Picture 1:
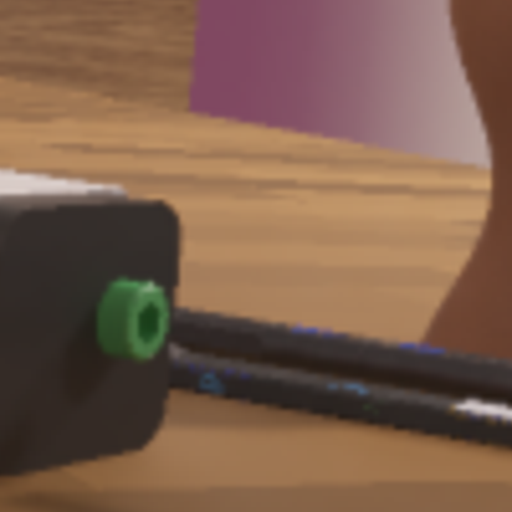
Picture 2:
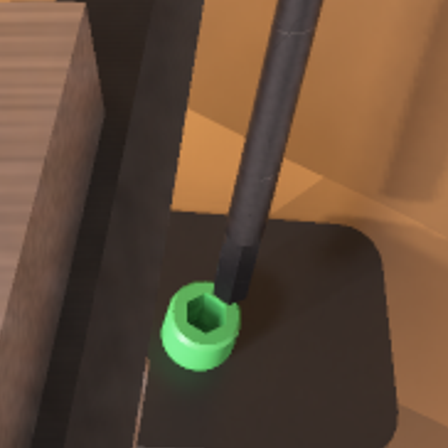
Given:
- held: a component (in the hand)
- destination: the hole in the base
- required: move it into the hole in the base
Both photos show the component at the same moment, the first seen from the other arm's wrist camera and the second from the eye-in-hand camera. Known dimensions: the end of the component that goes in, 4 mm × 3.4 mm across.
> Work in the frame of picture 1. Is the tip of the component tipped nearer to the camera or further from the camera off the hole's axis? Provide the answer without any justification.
Nearer
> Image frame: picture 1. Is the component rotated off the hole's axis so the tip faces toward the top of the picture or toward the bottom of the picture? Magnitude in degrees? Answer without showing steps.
Down, 1°
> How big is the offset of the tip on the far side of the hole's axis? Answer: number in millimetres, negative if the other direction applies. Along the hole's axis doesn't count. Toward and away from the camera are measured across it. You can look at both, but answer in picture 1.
-1.6
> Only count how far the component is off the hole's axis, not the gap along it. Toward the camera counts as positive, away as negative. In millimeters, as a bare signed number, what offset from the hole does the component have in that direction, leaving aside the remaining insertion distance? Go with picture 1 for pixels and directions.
1.6
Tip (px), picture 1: (179, 330)
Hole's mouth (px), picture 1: (149, 323)
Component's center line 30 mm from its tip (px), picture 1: (463, 378)
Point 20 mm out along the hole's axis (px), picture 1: (322, 355)
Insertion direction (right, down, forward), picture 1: [-0.79, -0.12, 0.60]
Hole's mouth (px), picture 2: (205, 313)
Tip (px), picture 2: (230, 288)
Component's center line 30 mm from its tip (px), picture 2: (277, 92)
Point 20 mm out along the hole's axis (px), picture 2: (249, 191)
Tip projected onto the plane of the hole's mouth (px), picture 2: (220, 315)
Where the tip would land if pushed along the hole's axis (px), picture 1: (140, 323)
